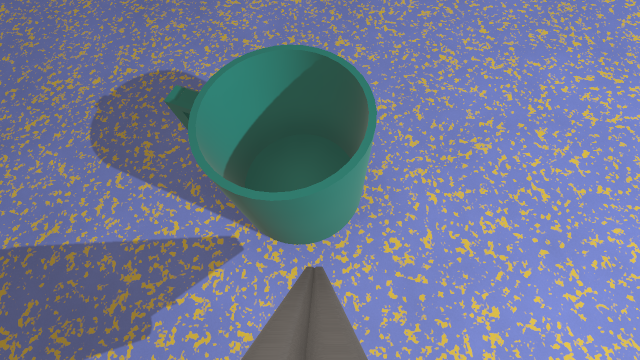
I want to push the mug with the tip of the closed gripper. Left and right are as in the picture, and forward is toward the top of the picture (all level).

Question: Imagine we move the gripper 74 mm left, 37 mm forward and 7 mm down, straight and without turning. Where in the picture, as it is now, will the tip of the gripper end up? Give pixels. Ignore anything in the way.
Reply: [186, 206]

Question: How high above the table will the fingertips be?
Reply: 33 mm

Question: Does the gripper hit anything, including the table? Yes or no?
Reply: No
